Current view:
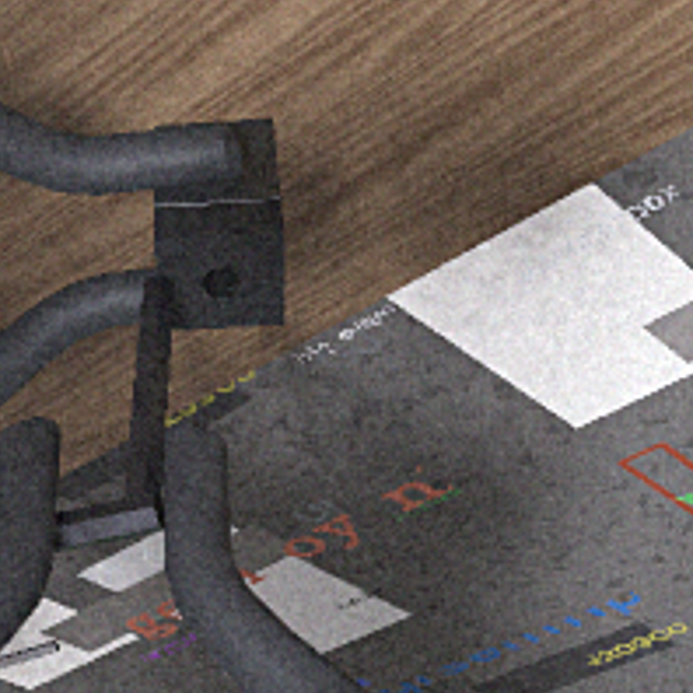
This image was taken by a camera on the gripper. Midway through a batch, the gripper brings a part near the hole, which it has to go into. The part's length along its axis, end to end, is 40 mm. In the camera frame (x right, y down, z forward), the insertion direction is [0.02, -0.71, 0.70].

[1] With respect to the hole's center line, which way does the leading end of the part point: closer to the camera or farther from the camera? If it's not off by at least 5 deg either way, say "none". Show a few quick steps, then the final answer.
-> If it were straight, the part would be seen about 40° from end-on
It's seen about 39° from end-on
Its rear end leans 40 - 39 = 1° closer to the camera, so its leading end points farther from the camera
So: none
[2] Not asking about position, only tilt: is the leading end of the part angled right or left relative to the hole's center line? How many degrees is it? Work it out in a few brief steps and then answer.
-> Leading end at x=158, y=286
30 mm back along its center line: x=145, y=459
If it were straight, that would be at x=159, y=465
The difference has a component of 13.8 px left
At about 9.2 px/mm, that's 13.8 / 9.2 = 1.5 mm
Its rear end leans asin(1.5 / 30) = 3° that way, so its leading end points right
So: Right, 3 deg
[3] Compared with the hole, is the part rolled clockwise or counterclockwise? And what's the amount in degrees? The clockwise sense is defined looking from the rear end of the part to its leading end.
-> Unclear from this view: probably between 9 deg counterclockwise and 40 deg counterclockwise. A closer look or another angle would help.
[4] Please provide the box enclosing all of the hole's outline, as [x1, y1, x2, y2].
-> [200, 268, 241, 297]
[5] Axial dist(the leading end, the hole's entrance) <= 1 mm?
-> Yes
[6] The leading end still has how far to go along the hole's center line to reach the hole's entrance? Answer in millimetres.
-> 0.3 mm
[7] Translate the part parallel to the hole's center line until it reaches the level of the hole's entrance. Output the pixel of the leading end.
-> x=158, y=285
